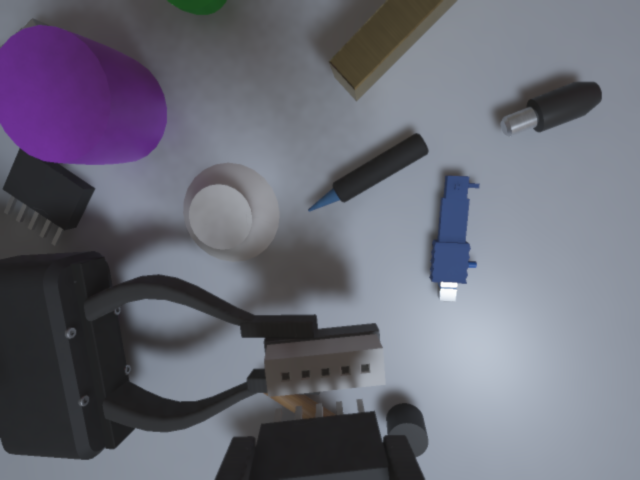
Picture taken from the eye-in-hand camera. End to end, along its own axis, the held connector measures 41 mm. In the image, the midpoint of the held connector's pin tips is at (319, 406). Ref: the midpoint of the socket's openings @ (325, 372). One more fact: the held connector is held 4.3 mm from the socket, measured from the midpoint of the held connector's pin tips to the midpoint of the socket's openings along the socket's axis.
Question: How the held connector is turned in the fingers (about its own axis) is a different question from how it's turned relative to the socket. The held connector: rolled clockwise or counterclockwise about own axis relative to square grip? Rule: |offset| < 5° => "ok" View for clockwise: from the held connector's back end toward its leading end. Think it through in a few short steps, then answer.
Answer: Across its leading end, its midline runs from (275, 411) to (362, 401)
Square in the fingers, that would run from (275, 406) to (362, 406)
So it's rolled about 7° counterclockwise
Answer: Counterclockwise
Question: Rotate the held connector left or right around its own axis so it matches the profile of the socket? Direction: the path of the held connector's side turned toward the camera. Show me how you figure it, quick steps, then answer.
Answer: Across its leading end, its midline runs from (275, 411) to (362, 401)
Matched to the socket, that would run from (275, 410) to (362, 402)
So it's rolled about 2° left
Answer: Right
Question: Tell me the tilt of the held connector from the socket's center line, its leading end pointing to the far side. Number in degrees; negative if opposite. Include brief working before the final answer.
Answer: If it were straight, the held connector would be seen about 32° from end-on
It's seen about 32° from end-on
Its back end leans 32 - 32 = 0°
Answer: 0
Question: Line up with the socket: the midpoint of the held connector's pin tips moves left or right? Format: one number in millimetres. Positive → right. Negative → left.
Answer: 3.7
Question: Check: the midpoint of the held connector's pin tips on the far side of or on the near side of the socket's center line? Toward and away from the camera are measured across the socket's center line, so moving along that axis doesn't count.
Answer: Far side
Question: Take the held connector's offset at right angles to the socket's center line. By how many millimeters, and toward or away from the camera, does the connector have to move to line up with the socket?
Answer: 11.7 mm toward the camera.
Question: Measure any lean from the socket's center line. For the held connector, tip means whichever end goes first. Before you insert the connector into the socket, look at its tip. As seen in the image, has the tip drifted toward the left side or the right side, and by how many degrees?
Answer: The right side, 2 degrees
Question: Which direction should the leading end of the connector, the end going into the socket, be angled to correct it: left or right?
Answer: left
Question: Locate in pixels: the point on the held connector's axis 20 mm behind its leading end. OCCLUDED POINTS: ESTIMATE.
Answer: (319, 440)
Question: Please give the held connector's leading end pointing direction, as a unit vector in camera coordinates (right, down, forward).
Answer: [-0.01, -0.15, 0.99]
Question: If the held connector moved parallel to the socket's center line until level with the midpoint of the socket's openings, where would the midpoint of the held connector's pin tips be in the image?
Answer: (318, 400)
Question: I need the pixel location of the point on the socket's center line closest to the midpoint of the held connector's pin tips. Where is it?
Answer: (326, 378)
